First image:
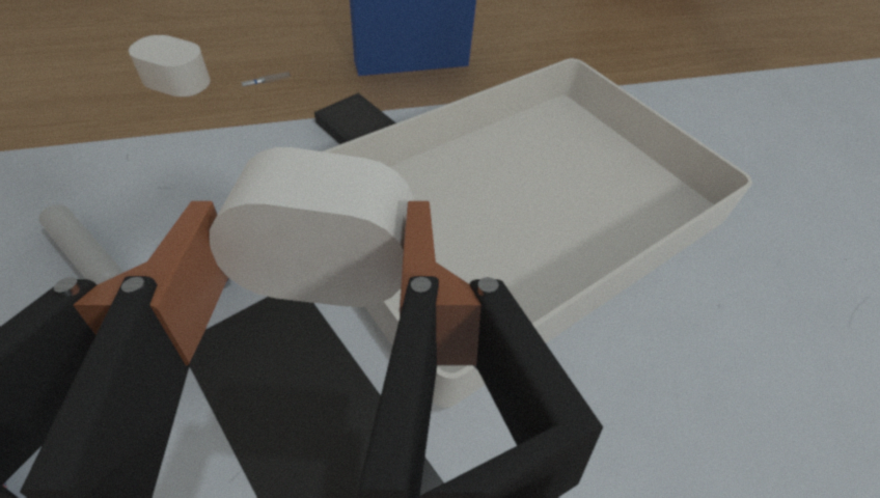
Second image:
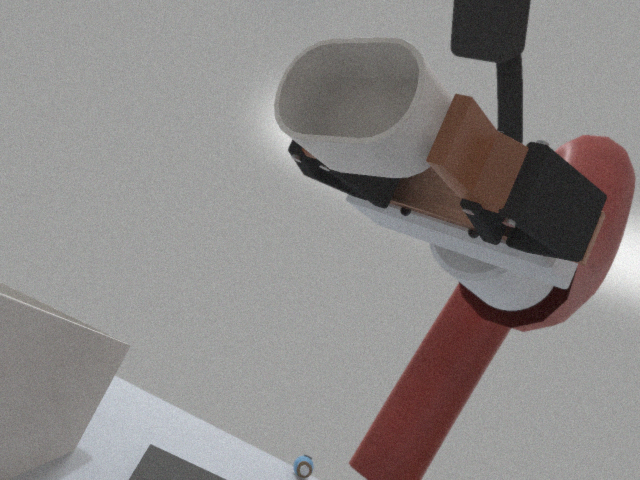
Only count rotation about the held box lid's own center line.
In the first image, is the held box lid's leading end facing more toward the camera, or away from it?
Away
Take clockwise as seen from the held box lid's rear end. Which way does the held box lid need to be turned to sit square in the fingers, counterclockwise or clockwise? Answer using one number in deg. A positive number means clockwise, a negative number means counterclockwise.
-8.7
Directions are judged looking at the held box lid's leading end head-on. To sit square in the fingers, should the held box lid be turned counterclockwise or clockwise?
Clockwise
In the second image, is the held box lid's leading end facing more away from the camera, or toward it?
Toward
